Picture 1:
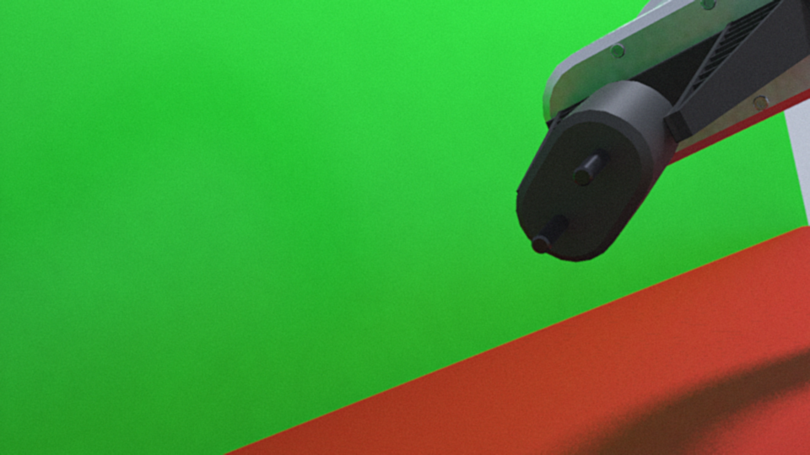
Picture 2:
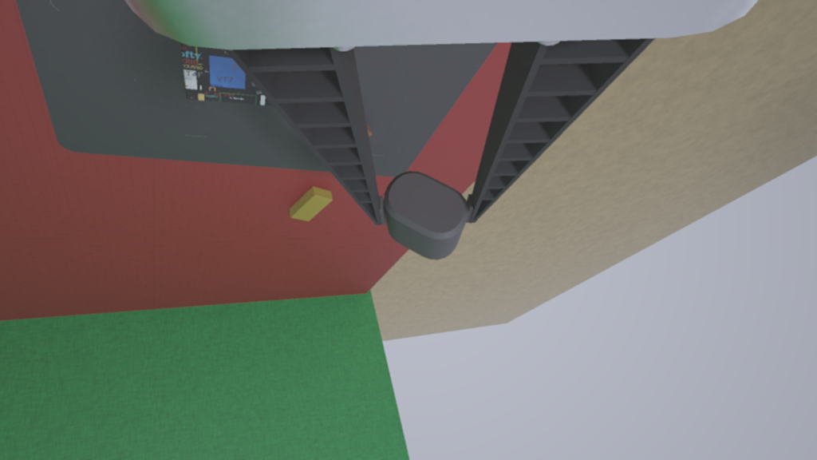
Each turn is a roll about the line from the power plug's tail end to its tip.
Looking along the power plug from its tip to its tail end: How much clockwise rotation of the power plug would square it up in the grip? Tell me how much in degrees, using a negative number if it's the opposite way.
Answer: 31
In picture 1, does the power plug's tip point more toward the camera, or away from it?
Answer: Toward
